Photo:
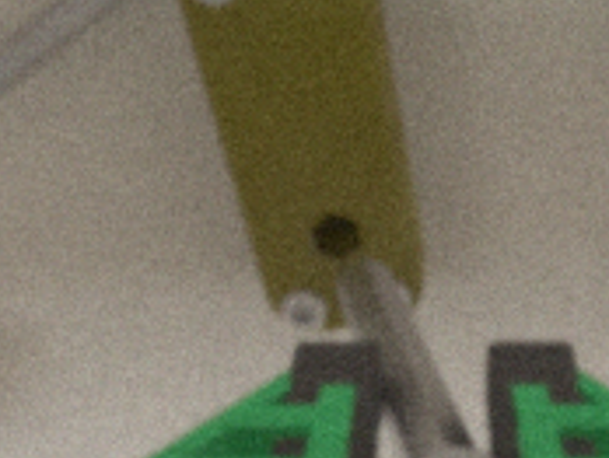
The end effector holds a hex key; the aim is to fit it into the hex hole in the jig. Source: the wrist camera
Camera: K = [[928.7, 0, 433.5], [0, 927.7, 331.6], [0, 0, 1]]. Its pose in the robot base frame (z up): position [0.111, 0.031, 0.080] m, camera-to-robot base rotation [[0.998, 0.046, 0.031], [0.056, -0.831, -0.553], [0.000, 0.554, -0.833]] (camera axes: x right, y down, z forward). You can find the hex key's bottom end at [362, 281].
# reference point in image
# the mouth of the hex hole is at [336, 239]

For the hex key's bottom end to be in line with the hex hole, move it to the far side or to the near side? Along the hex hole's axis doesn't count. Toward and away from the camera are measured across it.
Far side
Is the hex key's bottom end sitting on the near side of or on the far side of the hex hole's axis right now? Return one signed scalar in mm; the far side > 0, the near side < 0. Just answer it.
-4.3
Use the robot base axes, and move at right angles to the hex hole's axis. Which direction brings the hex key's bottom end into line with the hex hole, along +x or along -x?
-x
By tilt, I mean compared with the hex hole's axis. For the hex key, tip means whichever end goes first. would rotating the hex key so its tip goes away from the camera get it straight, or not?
no
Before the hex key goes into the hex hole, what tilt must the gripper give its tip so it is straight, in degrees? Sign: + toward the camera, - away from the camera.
+6.3°
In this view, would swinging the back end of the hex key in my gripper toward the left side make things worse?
No
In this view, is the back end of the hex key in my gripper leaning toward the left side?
No
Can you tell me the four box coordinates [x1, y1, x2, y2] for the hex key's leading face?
[340, 259, 384, 302]
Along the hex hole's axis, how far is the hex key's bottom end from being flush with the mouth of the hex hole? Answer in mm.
17.3 mm
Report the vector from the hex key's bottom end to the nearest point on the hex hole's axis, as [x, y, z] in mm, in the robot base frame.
[-4.6, -3.7, 0.0]
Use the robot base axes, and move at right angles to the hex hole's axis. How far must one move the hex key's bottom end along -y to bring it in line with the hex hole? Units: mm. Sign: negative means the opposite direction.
3.7
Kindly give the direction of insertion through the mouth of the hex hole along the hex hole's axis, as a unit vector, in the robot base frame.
[0.00, 0.00, -1.00]
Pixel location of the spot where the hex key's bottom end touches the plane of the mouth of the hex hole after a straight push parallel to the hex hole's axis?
[370, 216]
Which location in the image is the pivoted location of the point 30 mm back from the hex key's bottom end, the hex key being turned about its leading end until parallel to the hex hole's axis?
[341, 446]
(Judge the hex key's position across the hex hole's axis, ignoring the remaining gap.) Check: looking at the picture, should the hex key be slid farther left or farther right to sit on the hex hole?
Farther left
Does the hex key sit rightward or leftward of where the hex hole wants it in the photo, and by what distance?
Rightward, 4.1 mm
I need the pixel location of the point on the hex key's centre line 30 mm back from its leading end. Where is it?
[423, 423]
